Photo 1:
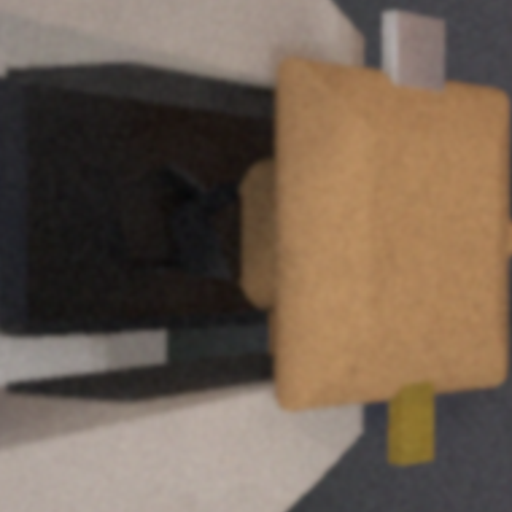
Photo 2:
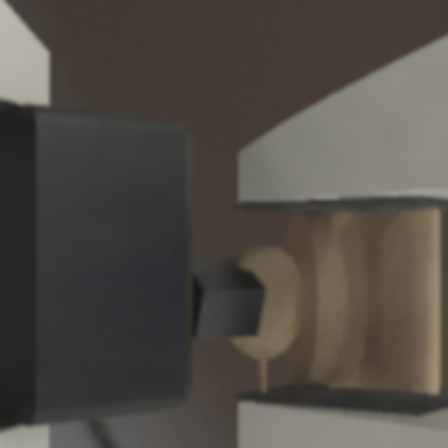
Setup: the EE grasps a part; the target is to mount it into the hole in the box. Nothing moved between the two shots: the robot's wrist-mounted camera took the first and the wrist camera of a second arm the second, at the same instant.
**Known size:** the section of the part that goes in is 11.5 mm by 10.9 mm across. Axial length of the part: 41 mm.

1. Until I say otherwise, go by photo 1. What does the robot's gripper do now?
Move the part 1.4 mm up in the image and 0.8 mm toward the camera. Then slide it straight in.
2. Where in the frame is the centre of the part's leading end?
[214, 234]
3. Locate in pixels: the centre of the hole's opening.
[171, 222]
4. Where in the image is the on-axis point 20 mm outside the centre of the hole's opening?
[262, 222]
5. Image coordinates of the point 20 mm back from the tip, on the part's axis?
[313, 235]
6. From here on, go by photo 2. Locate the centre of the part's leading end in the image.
[183, 303]
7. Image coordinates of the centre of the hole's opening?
[128, 294]
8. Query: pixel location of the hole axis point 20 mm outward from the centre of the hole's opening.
[255, 291]
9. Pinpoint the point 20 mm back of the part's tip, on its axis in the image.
[300, 299]
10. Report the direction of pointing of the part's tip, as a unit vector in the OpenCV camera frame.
[-0.72, 0.00, -0.69]
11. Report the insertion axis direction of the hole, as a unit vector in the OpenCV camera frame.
[-0.72, 0.00, -0.69]
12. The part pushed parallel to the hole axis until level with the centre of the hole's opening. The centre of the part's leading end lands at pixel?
[125, 304]
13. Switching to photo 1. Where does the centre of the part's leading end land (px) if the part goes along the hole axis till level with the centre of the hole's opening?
[177, 233]
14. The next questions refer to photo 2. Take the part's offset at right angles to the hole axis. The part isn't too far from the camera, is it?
Yes, it is.
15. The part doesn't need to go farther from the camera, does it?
No, it doesn't.
